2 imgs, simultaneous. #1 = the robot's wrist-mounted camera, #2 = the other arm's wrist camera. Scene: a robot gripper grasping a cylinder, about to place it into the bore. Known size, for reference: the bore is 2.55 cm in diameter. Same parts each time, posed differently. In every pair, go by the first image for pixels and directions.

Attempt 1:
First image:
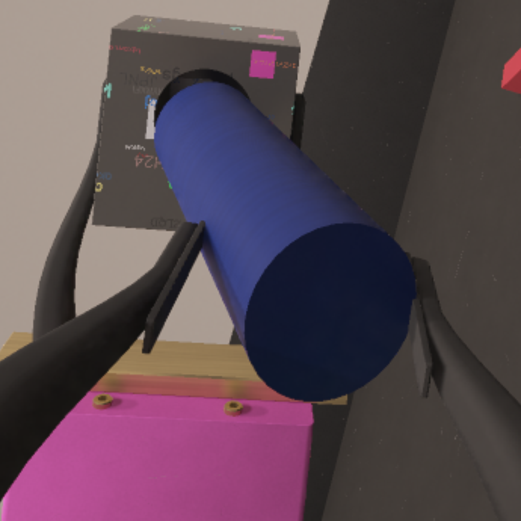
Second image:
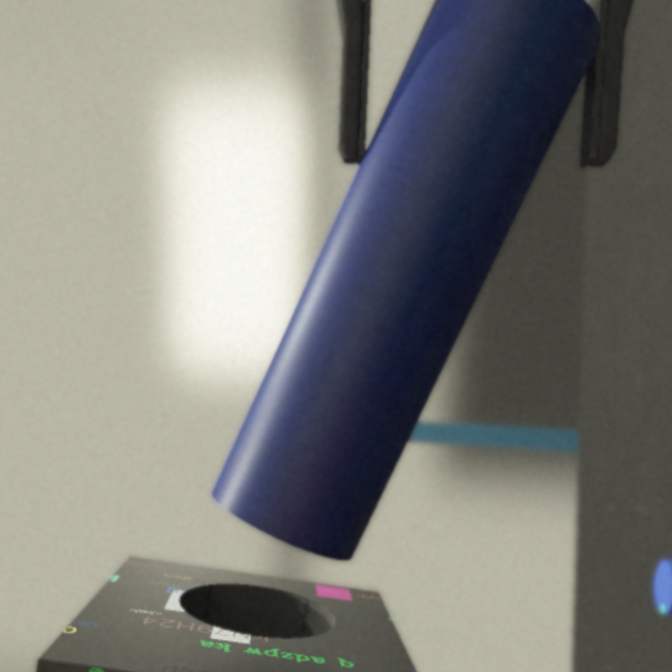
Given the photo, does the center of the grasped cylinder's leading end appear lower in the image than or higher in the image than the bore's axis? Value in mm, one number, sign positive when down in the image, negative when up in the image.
0.2

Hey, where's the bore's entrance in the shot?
(203, 117)

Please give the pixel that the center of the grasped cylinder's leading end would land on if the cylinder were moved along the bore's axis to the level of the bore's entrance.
(211, 118)

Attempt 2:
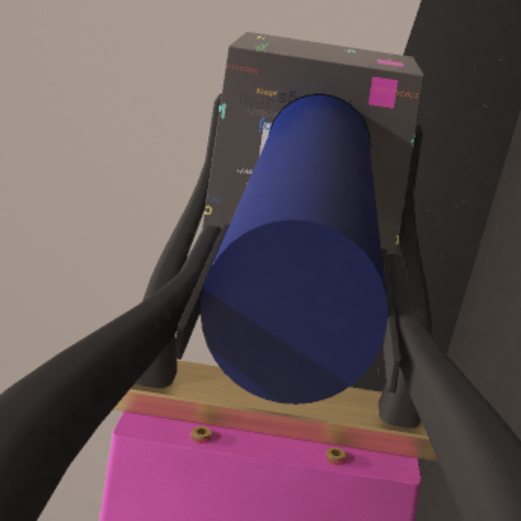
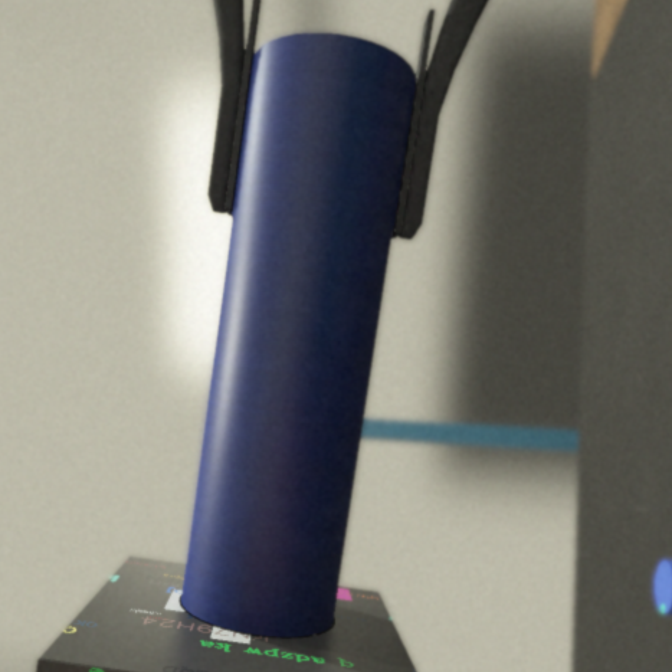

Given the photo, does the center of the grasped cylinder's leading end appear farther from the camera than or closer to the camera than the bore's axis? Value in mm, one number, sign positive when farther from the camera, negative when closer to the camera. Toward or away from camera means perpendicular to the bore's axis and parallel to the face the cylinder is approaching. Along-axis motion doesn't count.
0.0

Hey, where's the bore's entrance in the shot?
(319, 145)

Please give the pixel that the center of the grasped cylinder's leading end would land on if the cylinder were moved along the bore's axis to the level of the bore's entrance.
(319, 145)

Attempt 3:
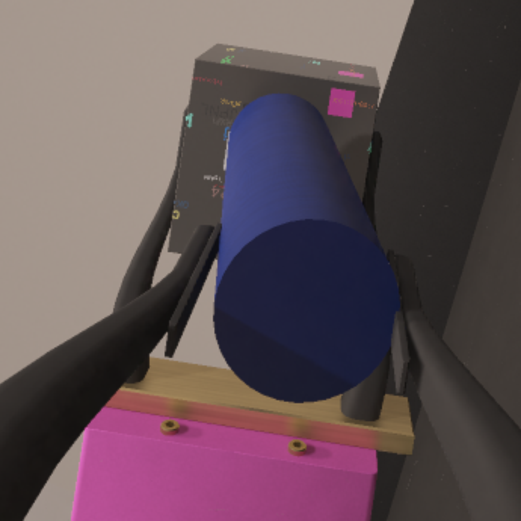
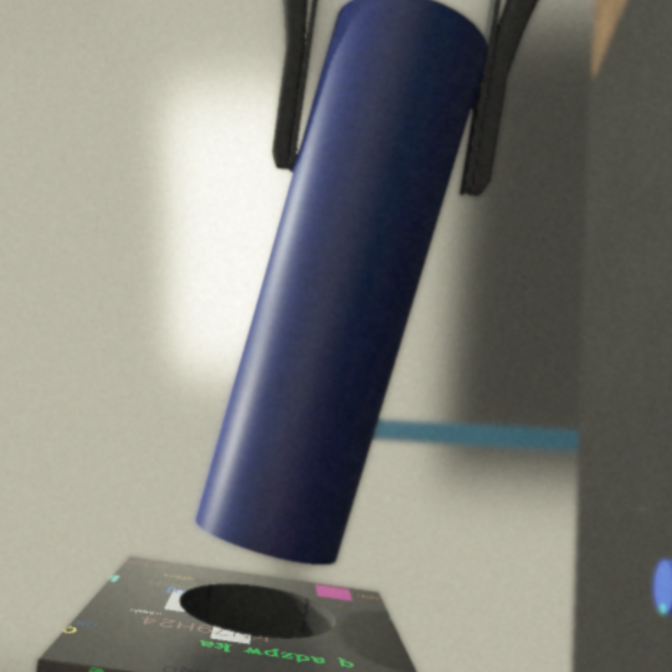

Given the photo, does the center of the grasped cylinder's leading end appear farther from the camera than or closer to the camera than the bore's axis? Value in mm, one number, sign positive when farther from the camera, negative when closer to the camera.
-5.1

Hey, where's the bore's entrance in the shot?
(280, 152)

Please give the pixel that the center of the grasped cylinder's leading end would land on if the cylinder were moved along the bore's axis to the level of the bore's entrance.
(283, 133)

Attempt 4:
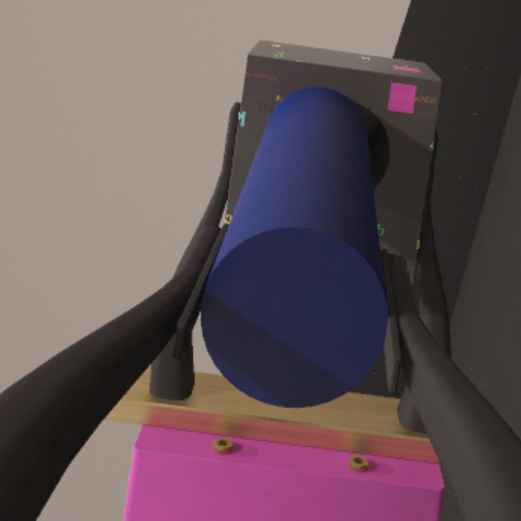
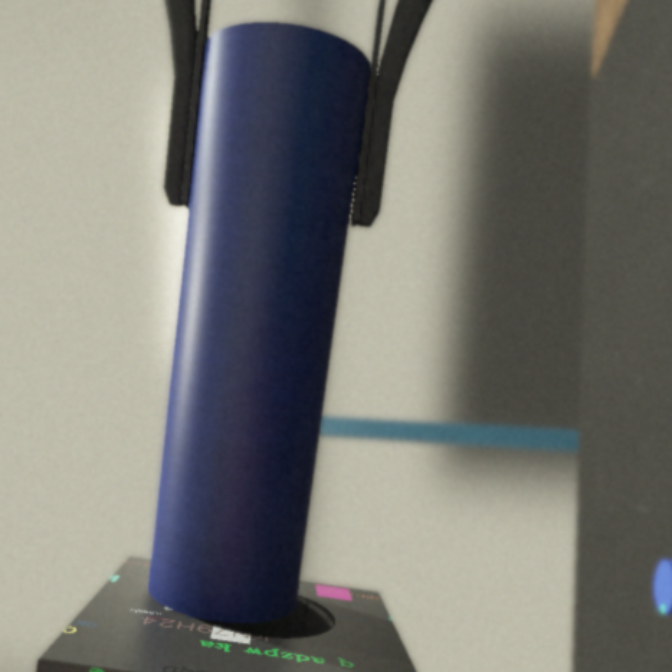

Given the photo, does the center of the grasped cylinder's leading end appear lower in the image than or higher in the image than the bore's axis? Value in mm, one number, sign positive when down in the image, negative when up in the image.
-3.9

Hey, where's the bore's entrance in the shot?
(338, 151)

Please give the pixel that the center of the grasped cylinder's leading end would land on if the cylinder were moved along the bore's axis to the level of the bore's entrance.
(316, 135)
